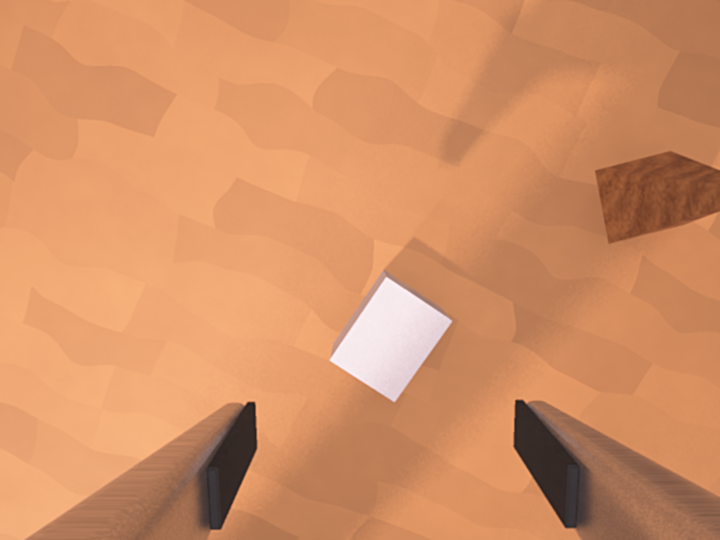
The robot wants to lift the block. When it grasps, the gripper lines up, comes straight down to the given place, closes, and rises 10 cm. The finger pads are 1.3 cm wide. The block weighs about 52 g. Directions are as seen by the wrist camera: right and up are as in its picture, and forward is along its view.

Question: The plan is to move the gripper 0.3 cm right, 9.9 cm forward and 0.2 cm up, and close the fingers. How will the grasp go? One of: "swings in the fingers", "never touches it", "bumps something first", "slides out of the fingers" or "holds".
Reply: never touches it
